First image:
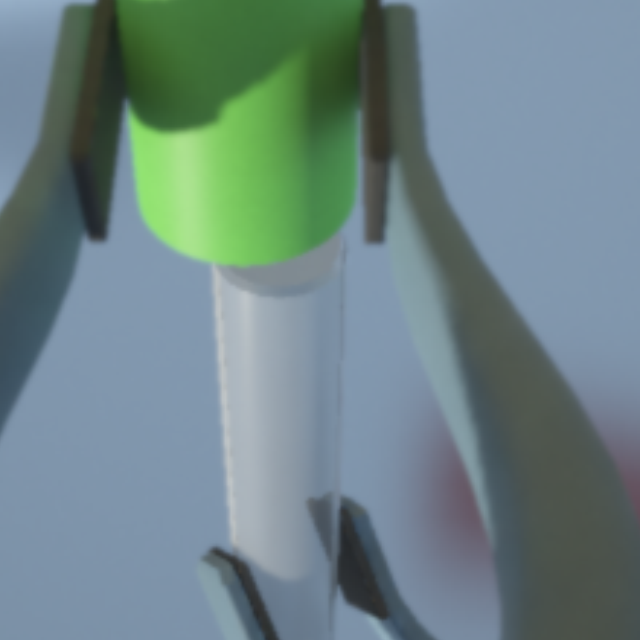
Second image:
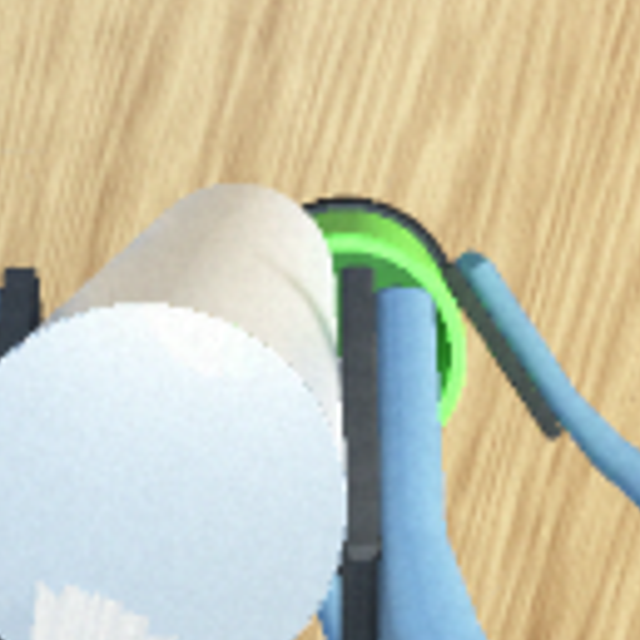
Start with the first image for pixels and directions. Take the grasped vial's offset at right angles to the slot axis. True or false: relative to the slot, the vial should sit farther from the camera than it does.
False
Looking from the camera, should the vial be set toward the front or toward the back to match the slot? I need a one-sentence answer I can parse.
It should be set toward the front.
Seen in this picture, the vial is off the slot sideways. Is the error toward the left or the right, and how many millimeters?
Toward the right, 3.3 mm
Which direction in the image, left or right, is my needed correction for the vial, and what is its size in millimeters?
Left, 3.3 mm
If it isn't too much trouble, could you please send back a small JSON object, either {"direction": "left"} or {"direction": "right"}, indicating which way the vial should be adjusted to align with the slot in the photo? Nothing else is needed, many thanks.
{"direction": "left"}
